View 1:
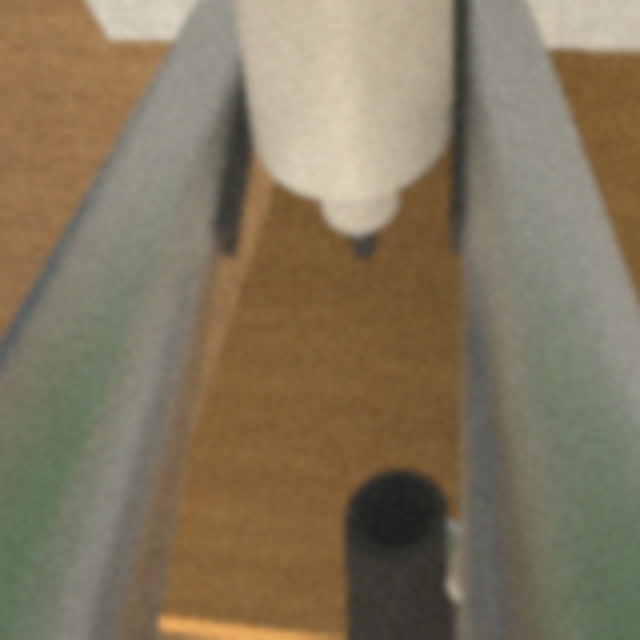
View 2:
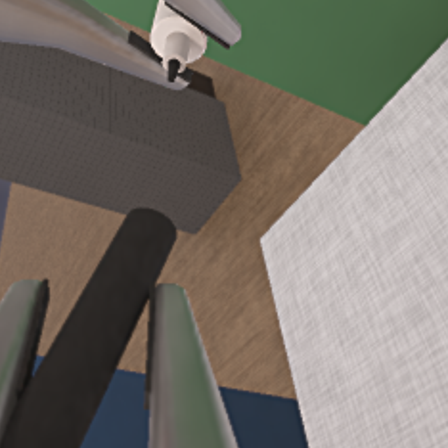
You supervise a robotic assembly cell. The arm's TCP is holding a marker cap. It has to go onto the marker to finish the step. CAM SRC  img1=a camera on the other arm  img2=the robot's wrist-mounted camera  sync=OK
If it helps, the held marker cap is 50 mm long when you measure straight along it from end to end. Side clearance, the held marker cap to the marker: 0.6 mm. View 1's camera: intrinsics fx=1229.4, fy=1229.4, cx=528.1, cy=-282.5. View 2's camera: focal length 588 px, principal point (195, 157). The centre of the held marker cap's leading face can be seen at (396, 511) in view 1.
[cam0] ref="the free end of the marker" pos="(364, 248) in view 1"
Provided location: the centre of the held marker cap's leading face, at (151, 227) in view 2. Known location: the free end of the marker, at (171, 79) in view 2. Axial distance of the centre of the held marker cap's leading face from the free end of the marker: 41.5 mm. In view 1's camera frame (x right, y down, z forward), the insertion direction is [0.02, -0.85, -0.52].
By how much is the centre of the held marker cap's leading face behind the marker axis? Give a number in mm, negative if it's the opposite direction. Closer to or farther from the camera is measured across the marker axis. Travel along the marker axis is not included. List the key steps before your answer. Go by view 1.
View 1: leading end at (396, 511), marker at (364, 248)
View 2: leading end at (151, 227), marker at (171, 79)
Let g be the gap along the axis, d the offset away from view 1's camera, and s the offset to the right in view 1
s ≈ 1.1 mm
In view 1 it looks 23.3 mm out along the axis: 0.58 g - 0.81 d + 0.01 s = 23.3
In view 2 it looks 26.5 mm out along the axis: 0.64 g + 0.47 d - 0.61 s = 26.5
Solving: g = 41.7 mm, d = 1.1 mm
Answer: +1.1

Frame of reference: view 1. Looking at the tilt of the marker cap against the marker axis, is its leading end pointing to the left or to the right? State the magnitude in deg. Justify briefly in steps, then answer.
Leading end at (396, 511)
10 mm back along its center line: (396, 590)
If it were straight, that would be at (400, 563)
The difference has a component of 5.6 px to the left
At about 10.34 px/mm, that's 5.6 / 10.34 = 0.5 mm
Its back end leans asin(0.5 / 10) = 3° that way, so its leading end points to the right
Answer: right, 3°

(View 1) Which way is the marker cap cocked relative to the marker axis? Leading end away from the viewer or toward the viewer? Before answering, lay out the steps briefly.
Leading end at (396, 511)
10 mm back along its center line: (396, 590)
If it were straight, that would be at (400, 563)
The difference has a component of 27.7 px toward the viewer
At about 11.21 px/mm, that's 27.7 / 11.21 = 2.5 mm
Its back end leans asin(2.5 / 10) = 14° that way, so its leading end points away from the viewer
Answer: away
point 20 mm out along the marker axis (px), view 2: (159, 141)
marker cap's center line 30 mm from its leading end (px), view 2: (76, 372)
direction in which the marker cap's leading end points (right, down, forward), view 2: [0.30, -0.59, 0.75]
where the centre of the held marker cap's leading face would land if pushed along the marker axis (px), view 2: (177, 80)
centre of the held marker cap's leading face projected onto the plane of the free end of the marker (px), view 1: (377, 233)

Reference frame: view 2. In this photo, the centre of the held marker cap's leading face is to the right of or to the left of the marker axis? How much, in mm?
right, 1.6 mm

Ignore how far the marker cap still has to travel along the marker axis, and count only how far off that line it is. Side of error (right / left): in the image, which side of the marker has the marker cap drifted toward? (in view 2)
Right
